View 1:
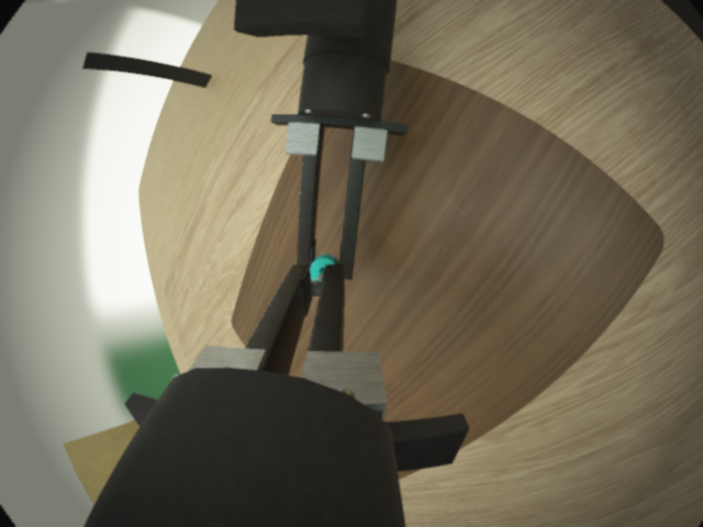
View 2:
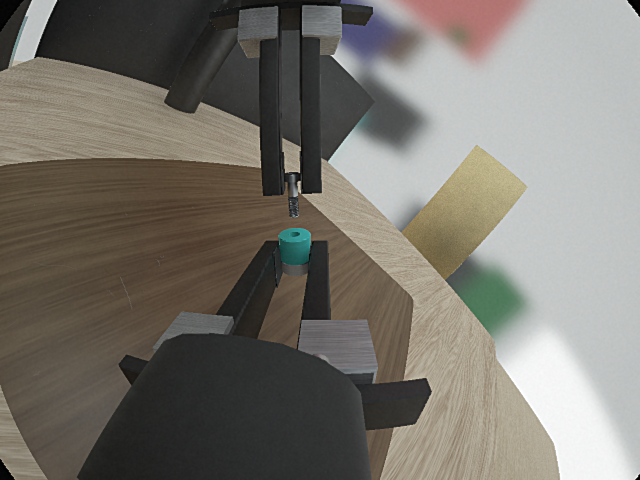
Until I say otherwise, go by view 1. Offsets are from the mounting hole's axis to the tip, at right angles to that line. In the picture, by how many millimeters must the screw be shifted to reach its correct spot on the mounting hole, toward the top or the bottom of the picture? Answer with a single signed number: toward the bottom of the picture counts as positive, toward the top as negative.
-1.7 mm
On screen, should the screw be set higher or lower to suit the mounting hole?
higher
